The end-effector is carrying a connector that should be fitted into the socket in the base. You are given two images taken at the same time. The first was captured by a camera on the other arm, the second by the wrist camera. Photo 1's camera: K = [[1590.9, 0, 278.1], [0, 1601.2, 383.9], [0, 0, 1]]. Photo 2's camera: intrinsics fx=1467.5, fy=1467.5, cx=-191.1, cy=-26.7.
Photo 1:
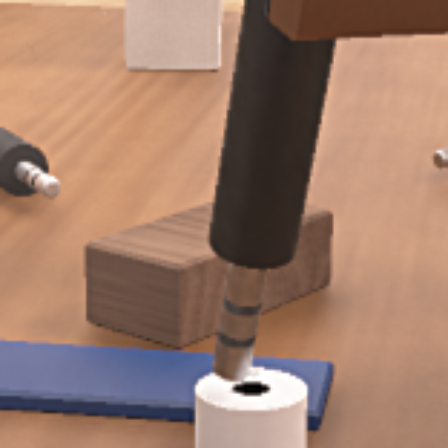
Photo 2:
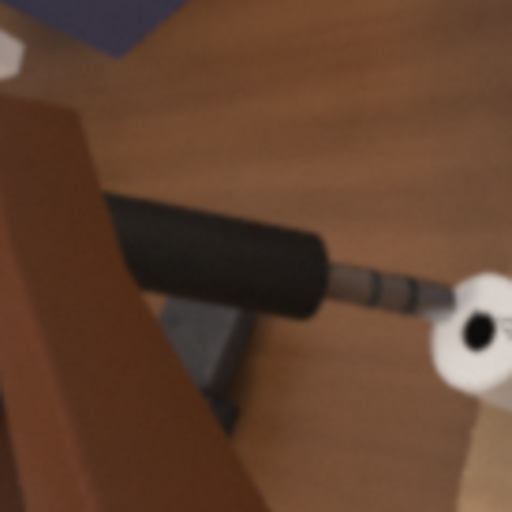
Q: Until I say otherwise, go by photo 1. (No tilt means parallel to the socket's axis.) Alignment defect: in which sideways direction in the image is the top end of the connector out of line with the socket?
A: Right
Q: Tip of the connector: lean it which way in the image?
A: Right
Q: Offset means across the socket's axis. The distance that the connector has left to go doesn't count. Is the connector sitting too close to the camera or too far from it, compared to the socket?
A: Too close
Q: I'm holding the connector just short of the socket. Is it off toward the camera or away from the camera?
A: It's off toward the camera.
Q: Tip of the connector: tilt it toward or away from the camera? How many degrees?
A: Toward, 13.9°
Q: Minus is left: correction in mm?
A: 2 mm
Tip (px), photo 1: (230, 374)
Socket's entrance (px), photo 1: (251, 388)
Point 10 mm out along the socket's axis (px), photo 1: (252, 287)
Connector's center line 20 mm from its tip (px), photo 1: (262, 185)
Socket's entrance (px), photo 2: (479, 331)
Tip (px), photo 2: (449, 303)
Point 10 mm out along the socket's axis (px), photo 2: (395, 293)
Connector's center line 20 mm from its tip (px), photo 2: (242, 263)
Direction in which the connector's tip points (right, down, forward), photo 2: [0.97, 0.21, 0.15]
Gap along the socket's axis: 2 mm
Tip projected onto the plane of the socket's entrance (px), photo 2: (466, 311)
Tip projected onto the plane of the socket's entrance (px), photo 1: (230, 394)
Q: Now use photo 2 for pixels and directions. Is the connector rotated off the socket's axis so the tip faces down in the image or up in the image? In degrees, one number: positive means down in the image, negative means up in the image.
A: -12.8
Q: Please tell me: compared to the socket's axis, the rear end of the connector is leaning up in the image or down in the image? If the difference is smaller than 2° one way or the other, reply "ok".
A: Down
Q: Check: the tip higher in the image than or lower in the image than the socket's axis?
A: Higher
